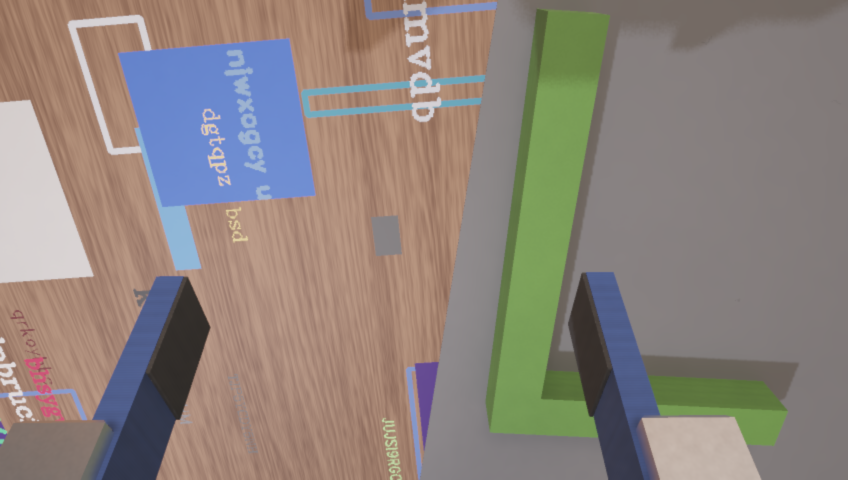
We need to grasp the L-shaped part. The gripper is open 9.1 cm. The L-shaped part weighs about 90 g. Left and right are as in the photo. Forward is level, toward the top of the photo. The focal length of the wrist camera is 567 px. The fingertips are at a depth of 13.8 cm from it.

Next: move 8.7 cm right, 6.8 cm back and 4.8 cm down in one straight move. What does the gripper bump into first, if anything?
Nothing
